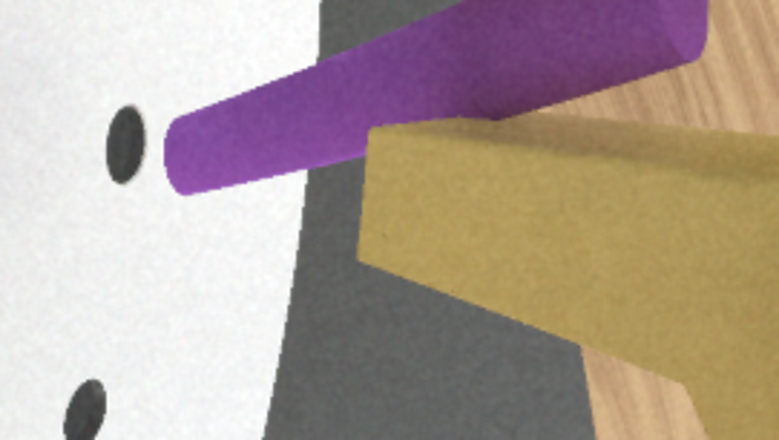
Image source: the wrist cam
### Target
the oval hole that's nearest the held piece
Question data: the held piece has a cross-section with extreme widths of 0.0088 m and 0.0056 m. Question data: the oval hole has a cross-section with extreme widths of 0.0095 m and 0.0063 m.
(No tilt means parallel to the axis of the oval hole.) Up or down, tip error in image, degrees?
Down 10°
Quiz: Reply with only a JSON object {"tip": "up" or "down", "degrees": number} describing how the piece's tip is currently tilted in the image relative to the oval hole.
{"tip": "down", "degrees": 10}
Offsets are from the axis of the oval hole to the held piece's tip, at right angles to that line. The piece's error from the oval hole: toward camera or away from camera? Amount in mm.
Toward camera, 3.4 mm.
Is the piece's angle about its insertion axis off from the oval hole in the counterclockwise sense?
Yes.
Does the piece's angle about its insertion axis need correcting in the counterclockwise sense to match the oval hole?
No.
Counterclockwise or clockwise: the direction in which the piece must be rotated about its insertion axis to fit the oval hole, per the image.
clockwise
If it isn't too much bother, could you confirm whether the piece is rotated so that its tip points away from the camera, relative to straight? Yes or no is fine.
Yes
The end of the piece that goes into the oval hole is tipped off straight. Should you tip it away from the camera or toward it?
toward
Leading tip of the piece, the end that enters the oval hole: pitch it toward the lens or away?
Toward the lens
